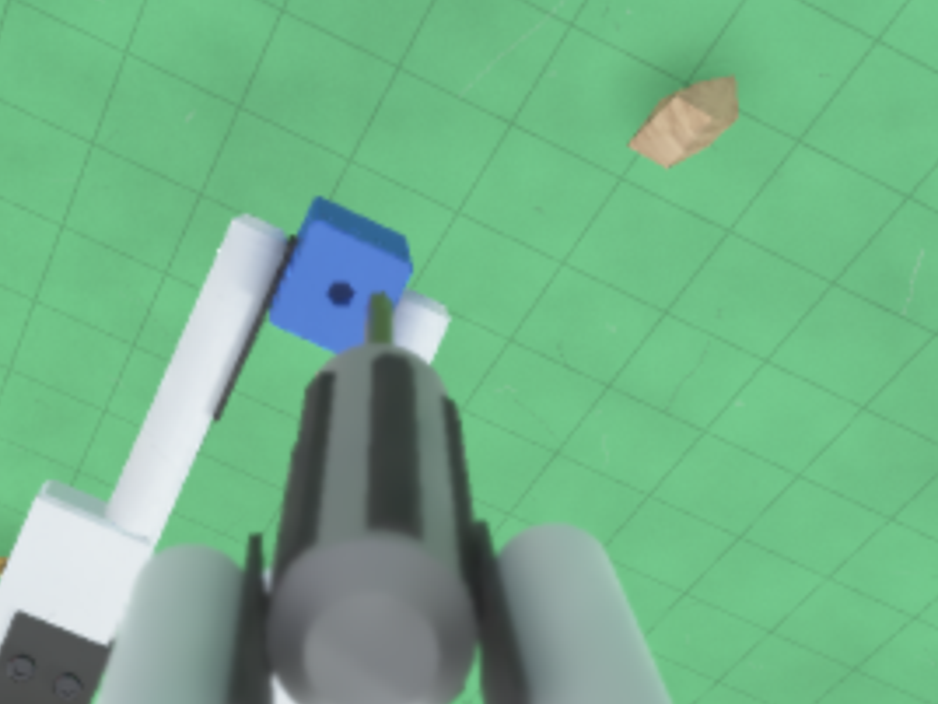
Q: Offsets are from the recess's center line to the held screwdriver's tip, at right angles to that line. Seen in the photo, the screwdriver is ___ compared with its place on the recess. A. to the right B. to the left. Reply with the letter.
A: A
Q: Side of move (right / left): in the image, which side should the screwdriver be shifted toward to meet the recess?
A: Left
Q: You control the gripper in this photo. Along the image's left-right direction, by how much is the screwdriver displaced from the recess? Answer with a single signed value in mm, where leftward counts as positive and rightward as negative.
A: -5.2 mm
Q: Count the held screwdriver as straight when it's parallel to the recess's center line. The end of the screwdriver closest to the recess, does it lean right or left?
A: It leans right.
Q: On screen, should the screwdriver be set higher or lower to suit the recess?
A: lower
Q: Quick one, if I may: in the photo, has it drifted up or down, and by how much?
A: Up, 4.5 mm
